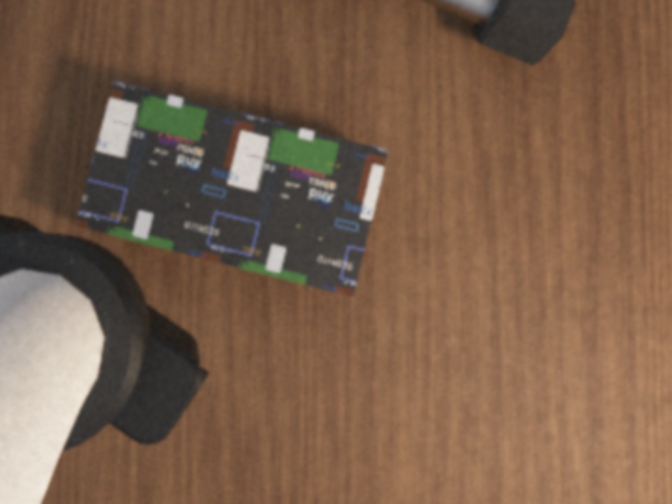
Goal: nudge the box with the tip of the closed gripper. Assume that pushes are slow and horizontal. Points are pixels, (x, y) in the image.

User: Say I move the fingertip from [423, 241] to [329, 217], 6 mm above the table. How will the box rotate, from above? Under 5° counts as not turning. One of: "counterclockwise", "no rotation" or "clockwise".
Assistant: no rotation
